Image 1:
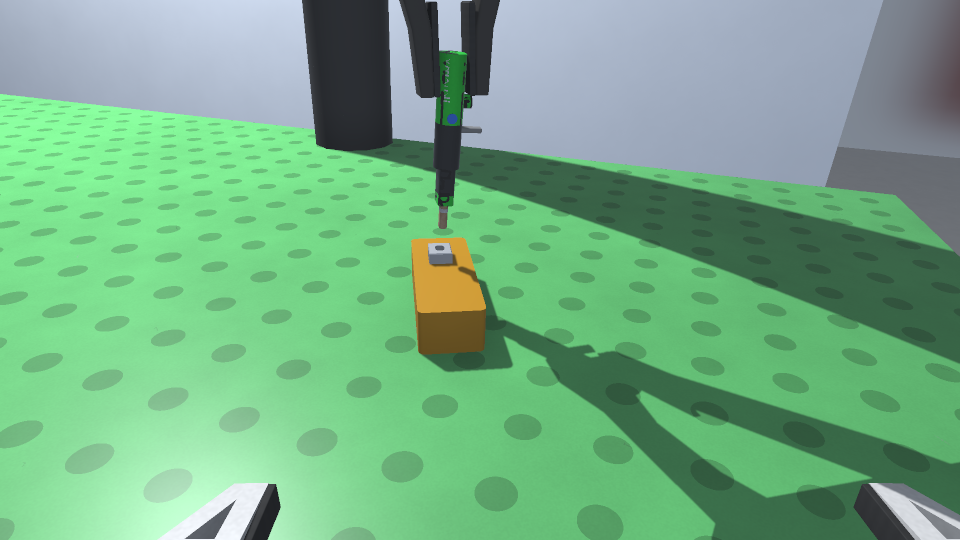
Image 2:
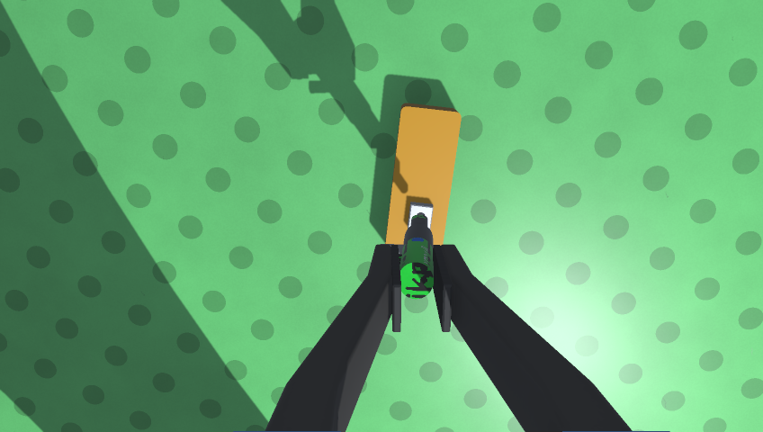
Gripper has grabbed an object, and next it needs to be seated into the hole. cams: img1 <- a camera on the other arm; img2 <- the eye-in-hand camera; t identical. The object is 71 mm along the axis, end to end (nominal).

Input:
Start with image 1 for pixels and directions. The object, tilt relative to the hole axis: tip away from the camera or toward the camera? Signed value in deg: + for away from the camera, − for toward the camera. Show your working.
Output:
If it were straight, the object would be seen about 68° from end-on
It's seen about 67° from end-on
Its back end leans 68 - 67 = 1° toward the camera, so its tip points away from the camera
Answer: 1
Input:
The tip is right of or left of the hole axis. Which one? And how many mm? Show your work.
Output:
Tip at [442, 226], hole at [439, 247]
Gap along the axis ≈ 11.1 mm
Pushed straight in, it lands at [442, 250]
Its miss has a component of 2.5 px right
Scale that way ≈ 2.25 px/mm
Offset = 2.5 / 2.25 = 1.1 mm
Answer: 1.1 mm right
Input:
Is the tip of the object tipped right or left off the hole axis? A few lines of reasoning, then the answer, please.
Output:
Tip at [442, 226]
50 mm back along its center line: [449, 110]
If it were straight, that would be at [442, 109]
The difference has a component of 7.3 px right
At about 2.53 px/mm, that's 7.3 / 2.53 = 2.9 mm
Its back end leans asin(2.9 / 50) = 3° that way, so its tip points left
Answer: Left
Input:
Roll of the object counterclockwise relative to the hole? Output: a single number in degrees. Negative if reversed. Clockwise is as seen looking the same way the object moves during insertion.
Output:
6
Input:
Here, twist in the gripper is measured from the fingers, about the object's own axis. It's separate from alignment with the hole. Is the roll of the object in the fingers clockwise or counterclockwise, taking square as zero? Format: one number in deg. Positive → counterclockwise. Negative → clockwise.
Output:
0
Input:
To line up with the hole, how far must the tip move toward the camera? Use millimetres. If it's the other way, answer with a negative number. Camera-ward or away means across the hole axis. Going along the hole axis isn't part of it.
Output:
-2.3
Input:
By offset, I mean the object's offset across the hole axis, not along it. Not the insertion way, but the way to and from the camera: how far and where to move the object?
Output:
2.3 mm farther from the camera
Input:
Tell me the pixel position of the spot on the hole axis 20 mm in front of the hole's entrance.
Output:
[439, 205]
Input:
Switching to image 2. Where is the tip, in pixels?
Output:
[419, 220]
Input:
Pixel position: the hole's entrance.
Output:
[420, 218]
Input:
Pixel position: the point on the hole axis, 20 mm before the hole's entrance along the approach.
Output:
[422, 232]
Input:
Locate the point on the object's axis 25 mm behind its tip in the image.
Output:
[418, 237]
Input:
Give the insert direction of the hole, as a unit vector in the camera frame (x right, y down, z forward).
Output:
[0.03, -0.28, 0.96]
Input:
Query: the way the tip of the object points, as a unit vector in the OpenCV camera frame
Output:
[0.08, -0.25, 0.97]
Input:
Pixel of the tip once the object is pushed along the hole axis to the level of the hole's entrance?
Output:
[419, 213]
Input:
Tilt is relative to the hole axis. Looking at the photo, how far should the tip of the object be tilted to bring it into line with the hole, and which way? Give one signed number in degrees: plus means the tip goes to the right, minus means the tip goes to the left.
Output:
-3°
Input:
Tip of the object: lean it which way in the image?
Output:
Left
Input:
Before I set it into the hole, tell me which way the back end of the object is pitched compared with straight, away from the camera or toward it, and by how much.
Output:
Toward the camera by 2°
